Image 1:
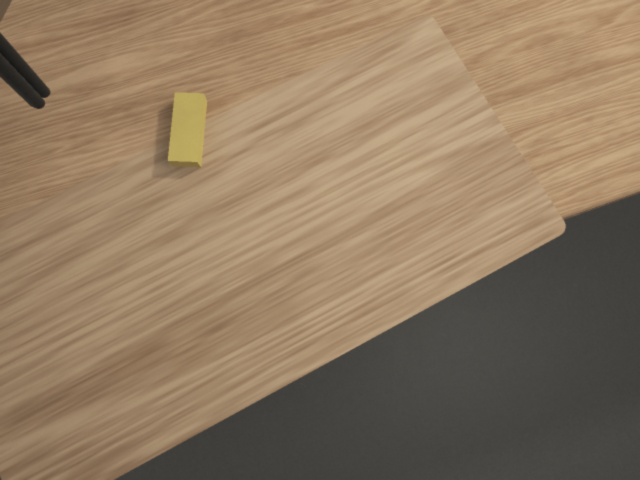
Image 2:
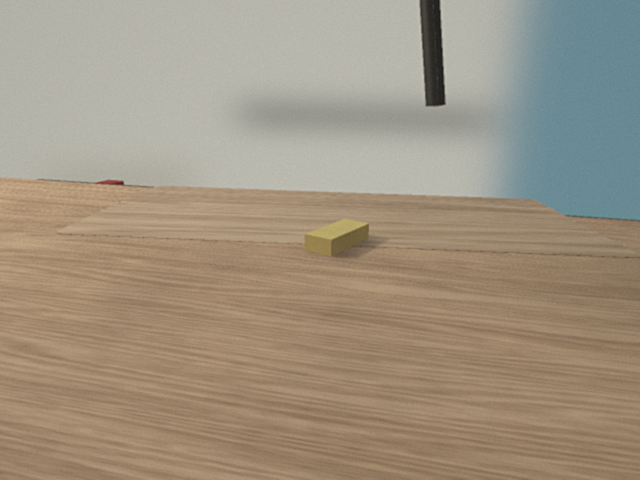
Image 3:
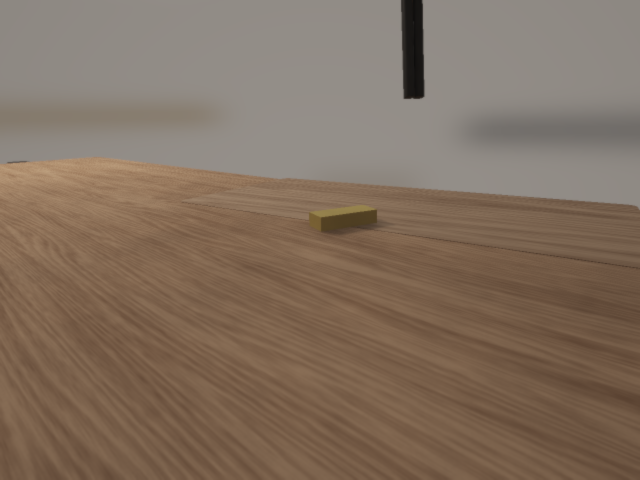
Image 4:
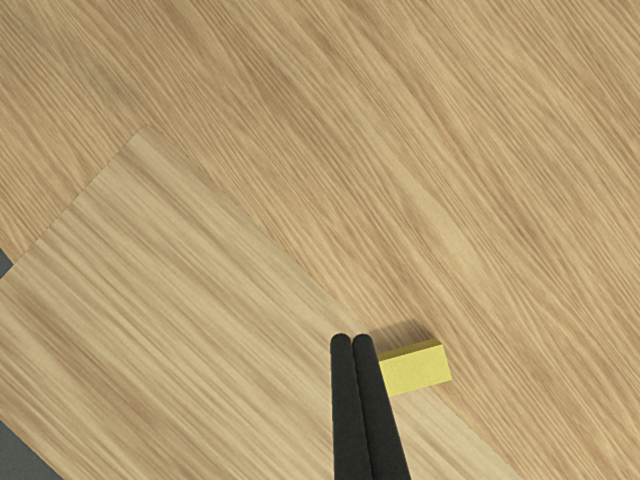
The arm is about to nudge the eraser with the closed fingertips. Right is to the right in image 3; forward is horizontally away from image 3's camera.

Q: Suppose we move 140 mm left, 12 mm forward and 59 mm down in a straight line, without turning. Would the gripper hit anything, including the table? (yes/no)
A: no
